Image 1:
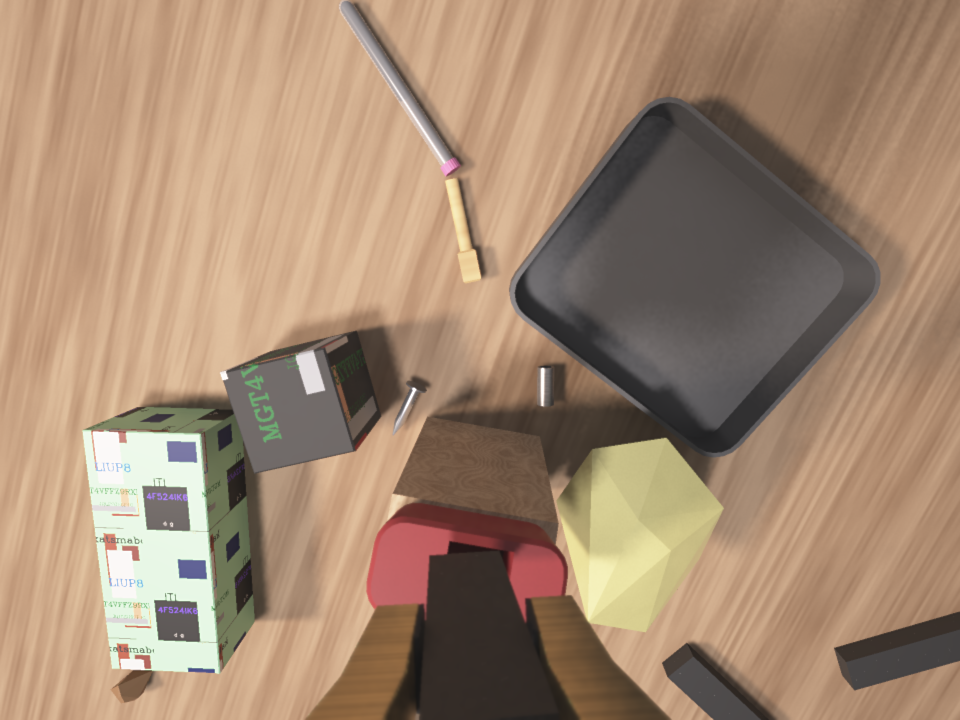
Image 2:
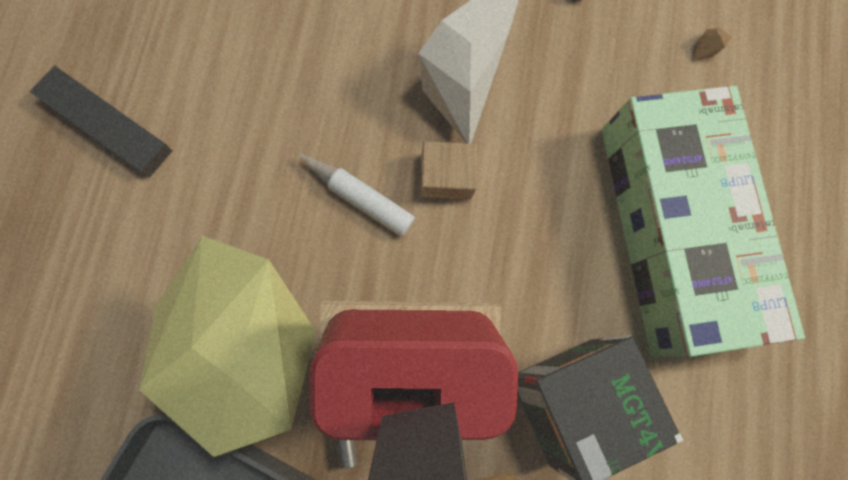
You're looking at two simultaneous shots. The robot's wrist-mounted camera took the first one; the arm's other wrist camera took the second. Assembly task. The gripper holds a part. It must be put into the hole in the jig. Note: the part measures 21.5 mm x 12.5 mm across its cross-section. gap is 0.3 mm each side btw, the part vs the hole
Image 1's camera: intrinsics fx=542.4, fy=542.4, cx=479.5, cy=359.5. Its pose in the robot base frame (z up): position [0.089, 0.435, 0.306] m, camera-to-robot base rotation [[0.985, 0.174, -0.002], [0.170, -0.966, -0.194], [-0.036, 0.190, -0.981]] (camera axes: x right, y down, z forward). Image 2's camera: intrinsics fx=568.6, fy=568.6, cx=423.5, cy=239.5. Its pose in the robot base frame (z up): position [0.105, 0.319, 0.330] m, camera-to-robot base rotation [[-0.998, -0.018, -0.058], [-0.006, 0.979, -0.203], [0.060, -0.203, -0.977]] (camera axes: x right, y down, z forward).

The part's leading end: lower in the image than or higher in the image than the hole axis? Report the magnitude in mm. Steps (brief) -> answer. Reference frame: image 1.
Tip at [465, 573], hole at [478, 566]
Gap along the axis ≈ 13.9 mm
Pushed straight in, it lands at [465, 563]
Its miss has a component of 3.7 px toward the top of the picture
Scale that way ≈ 3.14 px/mm
Offset = 3.7 / 3.14 = 1.2 mm
So: Higher, 1.2 mm
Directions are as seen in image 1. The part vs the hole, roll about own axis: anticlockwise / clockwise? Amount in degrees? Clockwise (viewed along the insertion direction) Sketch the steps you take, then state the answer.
Across its tip, its midline runs from [430, 576] to [500, 571]
Matched to the hole, that would run from [430, 568] to [499, 579]
So it's rolled about 13° anticlockwise
So: Anticlockwise, 13°
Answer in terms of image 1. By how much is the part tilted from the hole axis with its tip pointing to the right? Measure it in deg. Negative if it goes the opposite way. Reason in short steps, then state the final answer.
Tip at [465, 573]
50 mm back along its center line: [476, 652]
If it were straight, that would be at [464, 632]
The difference has a component of 12.2 px to the right
At about 4.66 px/mm, that's 12.2 / 4.66 = 2.6 mm
Its tail end leans asin(2.6 / 50) = 3° that way, so its tip points to the left
So: -3
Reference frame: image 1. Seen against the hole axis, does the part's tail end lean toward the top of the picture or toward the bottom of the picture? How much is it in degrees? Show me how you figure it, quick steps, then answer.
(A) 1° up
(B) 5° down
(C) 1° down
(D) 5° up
Tip at [465, 573]
50 mm back along its center line: [476, 652]
If it were straight, that would be at [464, 632]
The difference has a component of 21.0 px toward the bottom of the picture
At about 4.95 px/mm, that's 21.0 / 4.95 = 4.2 mm
Its tail end leans asin(4.2 / 50) = 5° that way, so its tip points toward the top of the picture
So: B
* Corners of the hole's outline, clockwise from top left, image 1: [449, 540], [514, 552], [507, 593], [442, 581]
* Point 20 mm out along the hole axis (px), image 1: [479, 582]
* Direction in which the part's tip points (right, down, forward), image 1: [-0.07, 0.05, 1.00]
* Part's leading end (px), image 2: [422, 429]
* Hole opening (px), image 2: [406, 408]
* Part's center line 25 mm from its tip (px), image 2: [421, 468]
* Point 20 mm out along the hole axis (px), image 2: [407, 438]
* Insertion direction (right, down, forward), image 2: [-0.05, -0.13, 0.99]
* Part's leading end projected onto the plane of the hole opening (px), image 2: [420, 409]
